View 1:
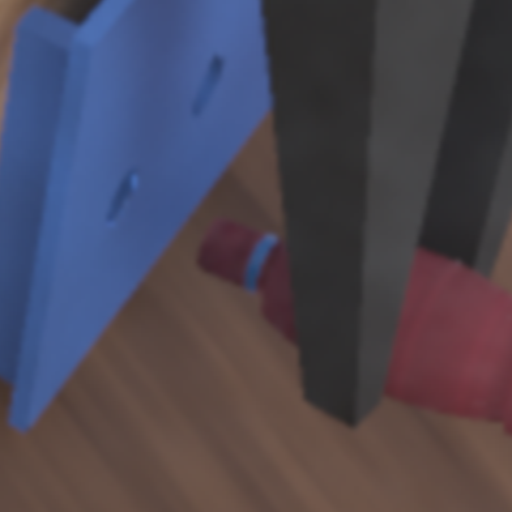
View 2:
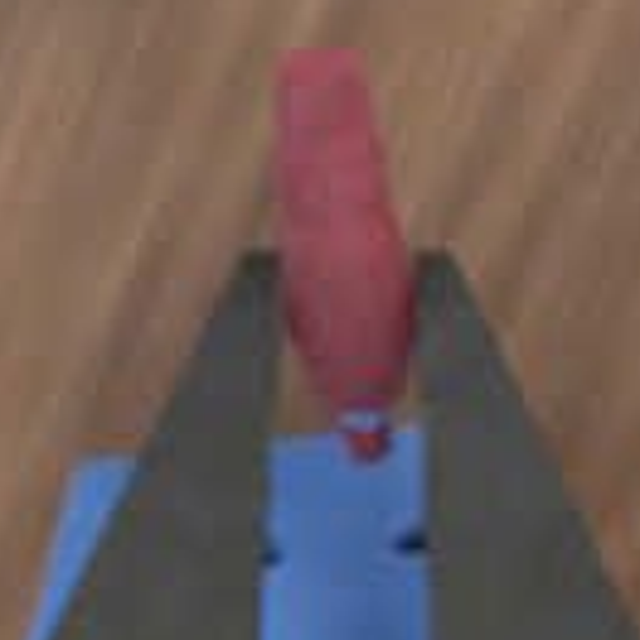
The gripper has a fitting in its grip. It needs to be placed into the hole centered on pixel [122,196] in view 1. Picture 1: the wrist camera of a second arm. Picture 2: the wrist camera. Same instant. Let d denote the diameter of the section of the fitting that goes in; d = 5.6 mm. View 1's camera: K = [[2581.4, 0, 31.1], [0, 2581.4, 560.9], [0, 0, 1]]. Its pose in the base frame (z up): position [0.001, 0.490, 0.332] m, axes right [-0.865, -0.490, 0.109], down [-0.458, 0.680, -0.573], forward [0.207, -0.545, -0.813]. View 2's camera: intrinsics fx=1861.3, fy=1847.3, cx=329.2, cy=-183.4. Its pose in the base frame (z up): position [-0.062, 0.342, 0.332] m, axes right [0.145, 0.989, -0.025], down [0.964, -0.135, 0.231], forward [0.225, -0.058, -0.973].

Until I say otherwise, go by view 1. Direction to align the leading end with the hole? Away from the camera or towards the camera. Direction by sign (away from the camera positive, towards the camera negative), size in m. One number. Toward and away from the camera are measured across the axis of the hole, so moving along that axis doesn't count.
-0.0062
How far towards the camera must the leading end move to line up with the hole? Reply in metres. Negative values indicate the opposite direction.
+0.0062
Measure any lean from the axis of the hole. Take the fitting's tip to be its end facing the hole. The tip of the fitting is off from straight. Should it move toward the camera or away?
toward
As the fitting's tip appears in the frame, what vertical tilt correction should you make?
Tip tilted up
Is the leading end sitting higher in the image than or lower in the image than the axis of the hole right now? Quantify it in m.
Lower, 0.0003 m
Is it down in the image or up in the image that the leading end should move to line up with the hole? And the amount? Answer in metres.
Up, 0.0003 m
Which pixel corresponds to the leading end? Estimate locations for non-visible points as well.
(210, 242)
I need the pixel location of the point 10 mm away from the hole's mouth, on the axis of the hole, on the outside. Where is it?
(215, 241)
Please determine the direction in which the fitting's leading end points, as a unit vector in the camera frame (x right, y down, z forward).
[-0.86, -0.40, 0.32]
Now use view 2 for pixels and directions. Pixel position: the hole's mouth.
(415, 536)
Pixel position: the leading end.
(369, 448)
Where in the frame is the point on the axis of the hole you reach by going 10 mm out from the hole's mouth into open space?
(403, 454)
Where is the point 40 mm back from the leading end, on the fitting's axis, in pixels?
(326, 132)
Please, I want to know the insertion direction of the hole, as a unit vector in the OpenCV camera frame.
[0.14, 0.96, 0.22]
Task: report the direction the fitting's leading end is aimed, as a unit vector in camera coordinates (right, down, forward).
[0.12, 0.93, 0.35]
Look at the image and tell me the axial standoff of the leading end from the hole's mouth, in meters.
0.0083 m
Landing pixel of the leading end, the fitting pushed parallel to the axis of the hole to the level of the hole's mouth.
(379, 514)
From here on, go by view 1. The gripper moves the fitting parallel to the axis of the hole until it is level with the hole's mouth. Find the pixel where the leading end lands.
(135, 205)
